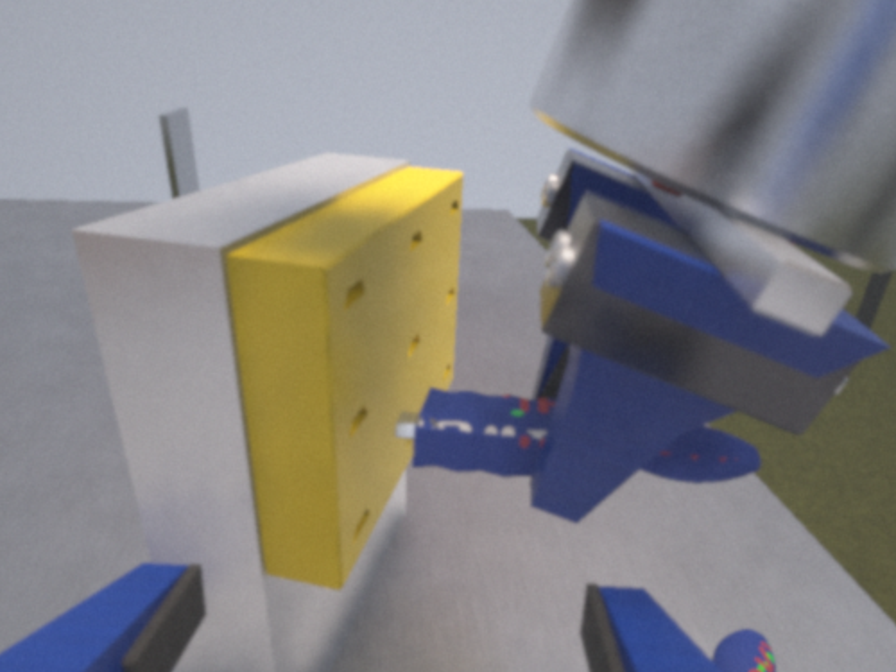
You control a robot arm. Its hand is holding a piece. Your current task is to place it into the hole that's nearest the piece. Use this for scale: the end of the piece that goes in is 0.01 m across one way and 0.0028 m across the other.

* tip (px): (398, 422)
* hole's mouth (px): (358, 419)
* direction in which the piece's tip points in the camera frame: [-0.99, -0.10, 0.06]
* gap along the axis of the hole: 7.5 mm
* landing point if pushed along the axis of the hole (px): (366, 416)

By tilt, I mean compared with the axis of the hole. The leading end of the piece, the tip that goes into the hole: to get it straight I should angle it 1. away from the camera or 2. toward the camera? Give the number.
1

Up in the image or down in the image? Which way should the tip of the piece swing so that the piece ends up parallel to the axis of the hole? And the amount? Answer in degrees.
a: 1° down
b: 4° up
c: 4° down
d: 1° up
b

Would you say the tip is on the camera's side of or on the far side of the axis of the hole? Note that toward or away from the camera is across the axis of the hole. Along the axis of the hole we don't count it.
far side
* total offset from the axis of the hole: 4.9 mm
